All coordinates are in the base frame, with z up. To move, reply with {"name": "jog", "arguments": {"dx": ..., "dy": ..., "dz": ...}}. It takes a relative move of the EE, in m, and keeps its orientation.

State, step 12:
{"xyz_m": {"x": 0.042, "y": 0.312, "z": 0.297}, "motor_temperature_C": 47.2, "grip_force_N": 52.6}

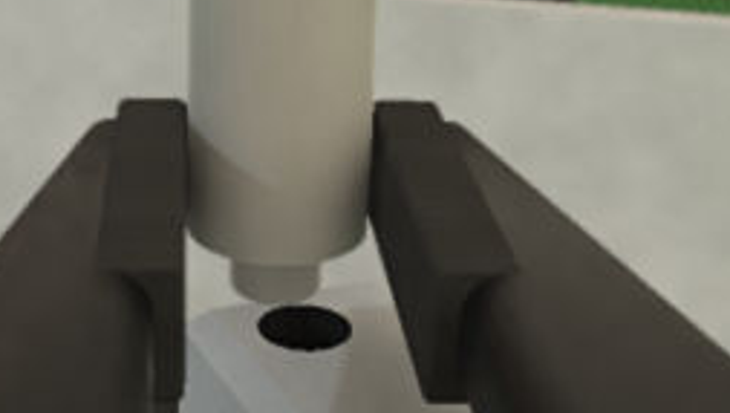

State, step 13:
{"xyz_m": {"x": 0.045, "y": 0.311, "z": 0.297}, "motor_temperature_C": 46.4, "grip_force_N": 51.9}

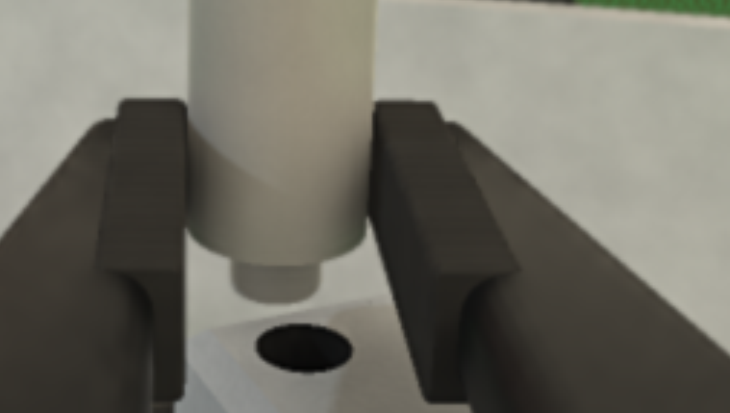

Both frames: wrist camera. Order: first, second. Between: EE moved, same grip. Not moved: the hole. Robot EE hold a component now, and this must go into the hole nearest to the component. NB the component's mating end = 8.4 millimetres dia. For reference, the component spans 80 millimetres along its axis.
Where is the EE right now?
{"x": 0.045, "y": 0.311, "z": 0.297}
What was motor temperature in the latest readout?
46.4 C
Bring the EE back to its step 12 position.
{"name": "jog", "arguments": {"dx": -0.003, "dy": 0.001, "dz": 0.000}}
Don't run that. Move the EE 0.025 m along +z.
{"name": "jog", "arguments": {"dx": 0.000, "dy": 0.000, "dz": 0.025}}
